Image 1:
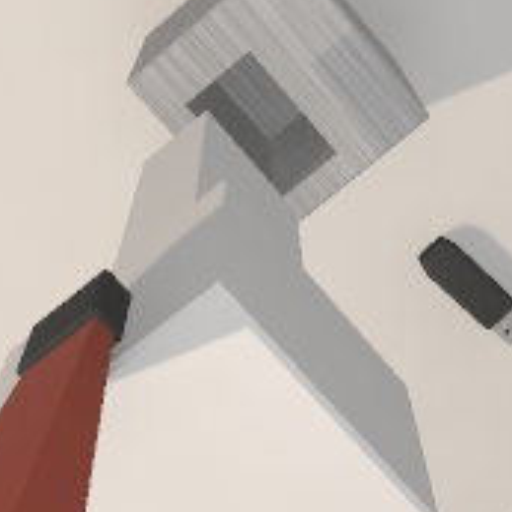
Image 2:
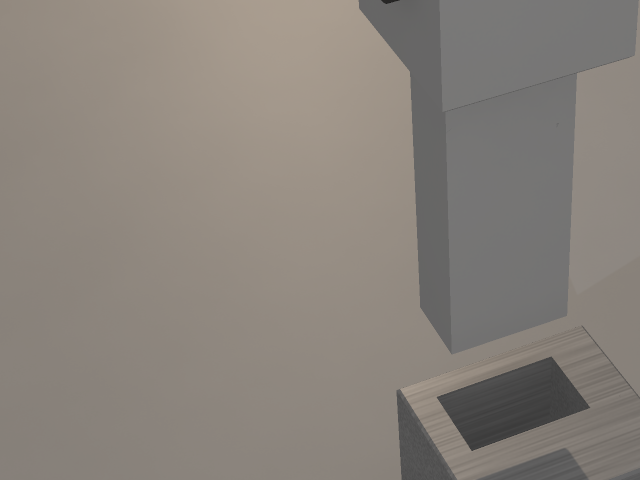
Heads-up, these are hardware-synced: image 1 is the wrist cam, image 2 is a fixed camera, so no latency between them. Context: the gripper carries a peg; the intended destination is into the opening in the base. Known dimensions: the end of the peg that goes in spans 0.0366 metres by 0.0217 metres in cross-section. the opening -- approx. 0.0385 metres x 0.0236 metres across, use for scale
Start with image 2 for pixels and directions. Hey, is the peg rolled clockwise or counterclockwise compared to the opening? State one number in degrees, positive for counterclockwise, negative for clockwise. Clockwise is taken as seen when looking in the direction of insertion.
-1

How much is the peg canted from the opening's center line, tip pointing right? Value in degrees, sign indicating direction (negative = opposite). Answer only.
0

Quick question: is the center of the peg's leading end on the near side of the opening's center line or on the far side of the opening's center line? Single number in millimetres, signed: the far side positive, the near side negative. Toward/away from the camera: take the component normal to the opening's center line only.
13
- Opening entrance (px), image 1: (261,129)
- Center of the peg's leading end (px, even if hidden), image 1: (221,186)
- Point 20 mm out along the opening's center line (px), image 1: (263,151)
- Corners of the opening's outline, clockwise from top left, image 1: (185,105), (249,50), (337,153), (273,204)
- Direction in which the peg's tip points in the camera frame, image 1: [0.05, -0.34, 0.94]
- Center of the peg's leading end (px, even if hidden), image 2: (493,314)
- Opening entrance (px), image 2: (512,402)
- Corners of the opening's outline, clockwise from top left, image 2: (436,396), (551,356), (590,407), (471,451)
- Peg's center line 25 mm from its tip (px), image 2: (492,249)
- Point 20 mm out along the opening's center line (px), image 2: (513,354)
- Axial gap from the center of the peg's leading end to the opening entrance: 23 mm
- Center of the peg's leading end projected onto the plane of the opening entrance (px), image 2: (493,370)
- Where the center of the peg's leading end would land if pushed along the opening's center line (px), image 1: (222,158)

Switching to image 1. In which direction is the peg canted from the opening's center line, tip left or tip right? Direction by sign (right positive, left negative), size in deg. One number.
0
